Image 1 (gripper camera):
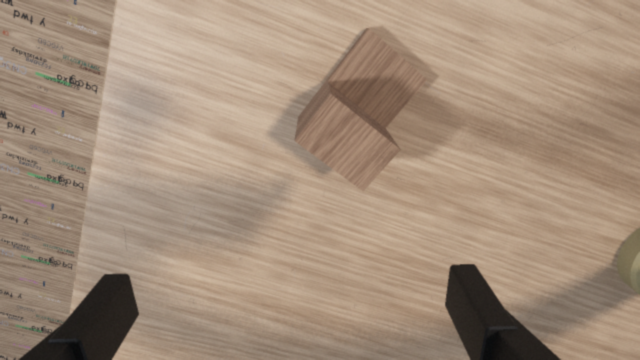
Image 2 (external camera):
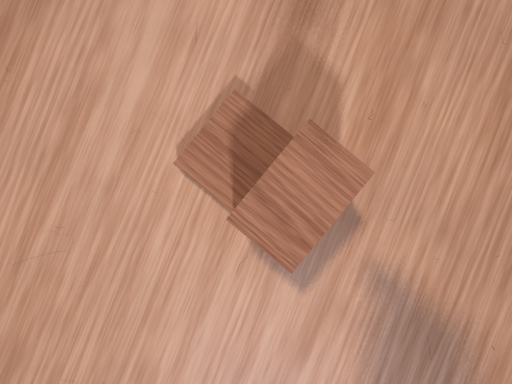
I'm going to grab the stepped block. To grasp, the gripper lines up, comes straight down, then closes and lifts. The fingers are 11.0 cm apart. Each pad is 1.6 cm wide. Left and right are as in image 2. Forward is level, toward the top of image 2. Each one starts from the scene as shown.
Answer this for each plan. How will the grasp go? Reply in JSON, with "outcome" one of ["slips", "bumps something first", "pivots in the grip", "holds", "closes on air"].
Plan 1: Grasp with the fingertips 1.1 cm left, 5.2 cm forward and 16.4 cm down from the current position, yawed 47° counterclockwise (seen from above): {"outcome": "holds"}
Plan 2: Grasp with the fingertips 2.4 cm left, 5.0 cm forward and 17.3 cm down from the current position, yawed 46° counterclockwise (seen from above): {"outcome": "holds"}
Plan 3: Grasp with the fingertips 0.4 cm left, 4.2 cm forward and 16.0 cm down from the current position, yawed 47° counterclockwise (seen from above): {"outcome": "holds"}
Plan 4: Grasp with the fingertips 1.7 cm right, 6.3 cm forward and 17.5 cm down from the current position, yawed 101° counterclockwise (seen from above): {"outcome": "slips"}
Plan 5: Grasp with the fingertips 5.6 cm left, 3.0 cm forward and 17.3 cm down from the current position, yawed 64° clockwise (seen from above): {"outcome": "bumps something first"}
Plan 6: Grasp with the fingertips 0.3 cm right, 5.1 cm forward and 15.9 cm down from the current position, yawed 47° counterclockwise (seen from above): {"outcome": "holds"}
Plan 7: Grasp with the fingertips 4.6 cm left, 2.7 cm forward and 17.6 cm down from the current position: {"outcome": "slips"}
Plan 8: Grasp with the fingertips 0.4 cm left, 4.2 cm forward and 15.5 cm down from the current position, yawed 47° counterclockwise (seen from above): {"outcome": "holds"}
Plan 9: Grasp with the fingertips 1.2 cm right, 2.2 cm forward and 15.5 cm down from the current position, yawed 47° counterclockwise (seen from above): {"outcome": "holds"}
